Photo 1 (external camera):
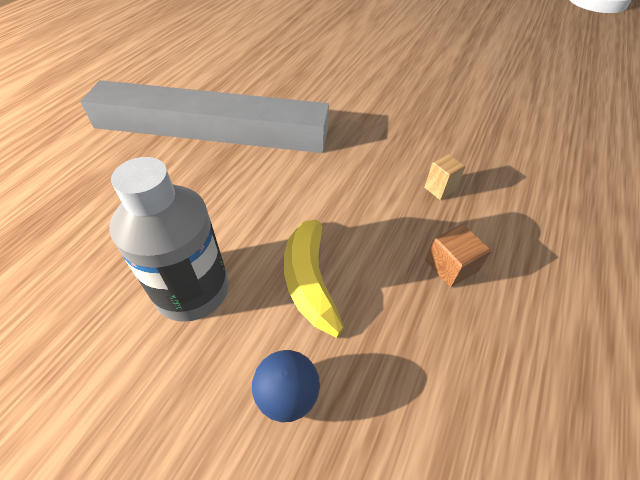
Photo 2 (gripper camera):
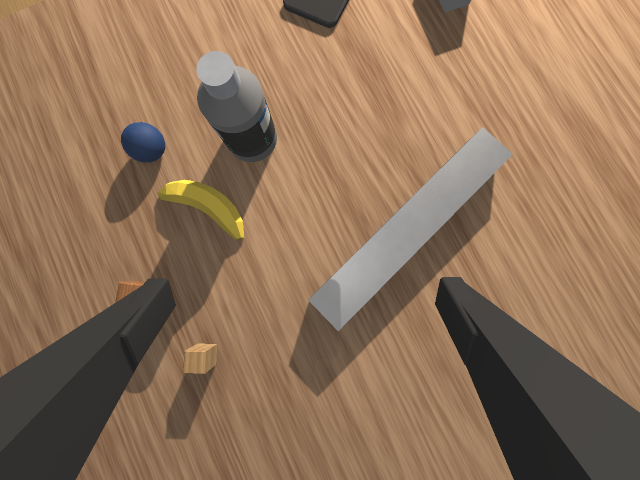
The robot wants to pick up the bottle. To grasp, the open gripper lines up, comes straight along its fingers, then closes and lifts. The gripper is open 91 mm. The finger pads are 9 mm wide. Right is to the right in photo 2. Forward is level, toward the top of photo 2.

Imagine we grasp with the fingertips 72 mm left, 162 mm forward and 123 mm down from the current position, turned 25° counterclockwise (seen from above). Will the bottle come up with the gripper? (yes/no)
yes
